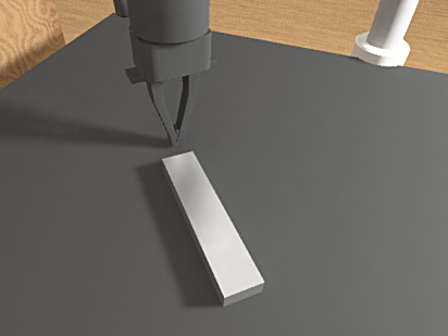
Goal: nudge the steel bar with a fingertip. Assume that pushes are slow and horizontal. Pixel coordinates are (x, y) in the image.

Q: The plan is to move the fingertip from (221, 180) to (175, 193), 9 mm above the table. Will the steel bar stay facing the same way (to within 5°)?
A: No.
